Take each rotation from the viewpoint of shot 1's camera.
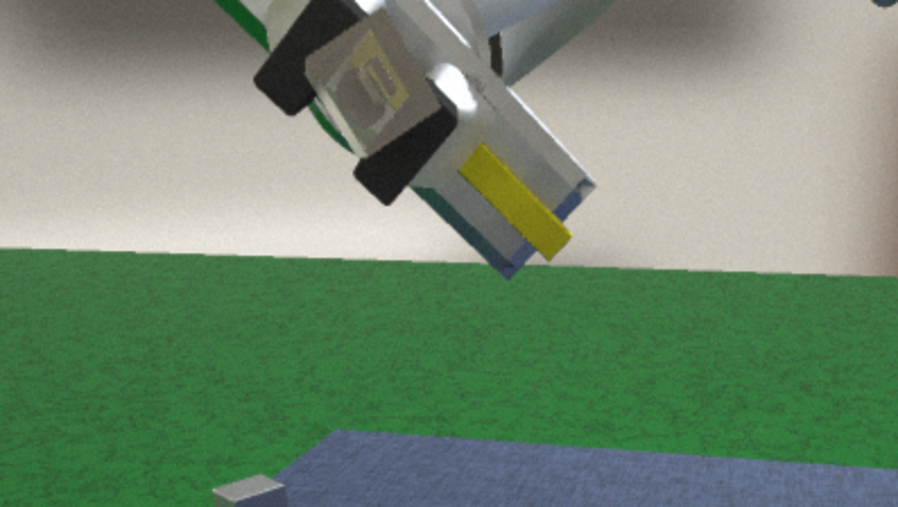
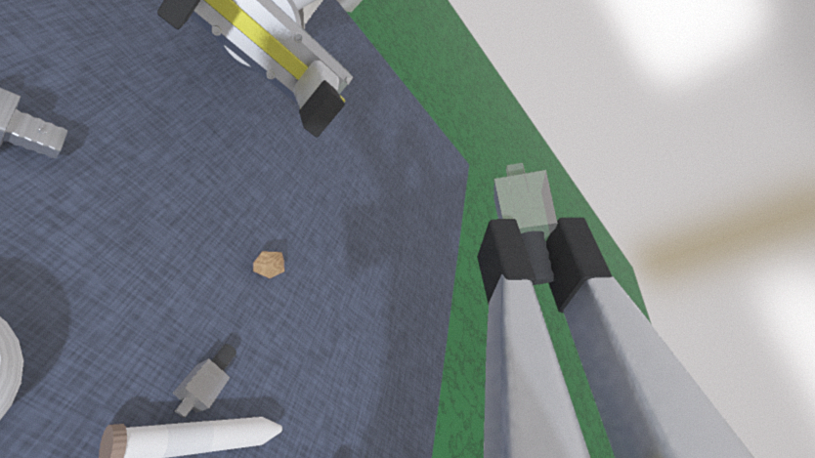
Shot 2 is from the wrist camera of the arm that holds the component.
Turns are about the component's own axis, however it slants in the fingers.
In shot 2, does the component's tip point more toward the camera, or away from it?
away
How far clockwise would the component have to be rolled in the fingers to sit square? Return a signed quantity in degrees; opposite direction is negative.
-16
